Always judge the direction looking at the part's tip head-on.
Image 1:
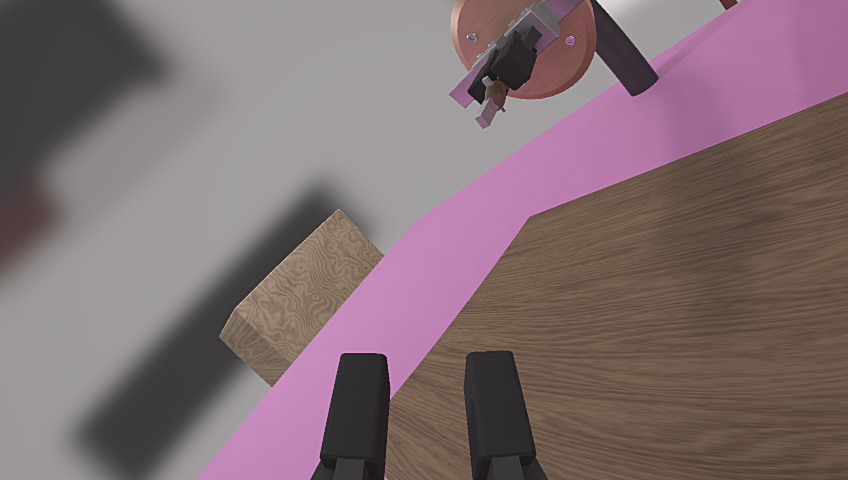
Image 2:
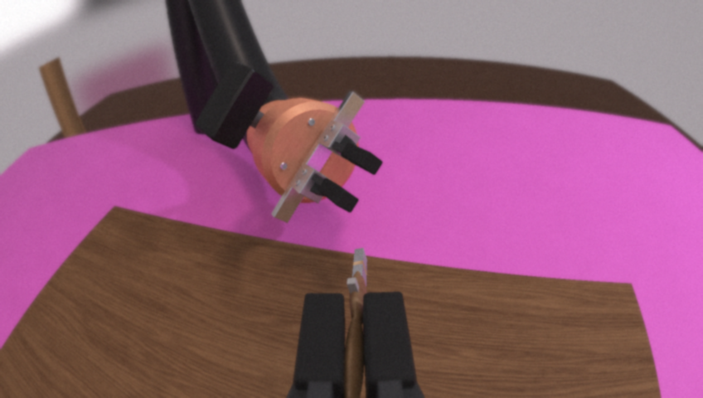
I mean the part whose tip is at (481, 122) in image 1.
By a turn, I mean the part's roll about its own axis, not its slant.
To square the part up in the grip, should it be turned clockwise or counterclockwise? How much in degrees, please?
Counterclockwise, 13°
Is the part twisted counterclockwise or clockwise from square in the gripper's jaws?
Clockwise
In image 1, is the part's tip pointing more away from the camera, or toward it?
Toward
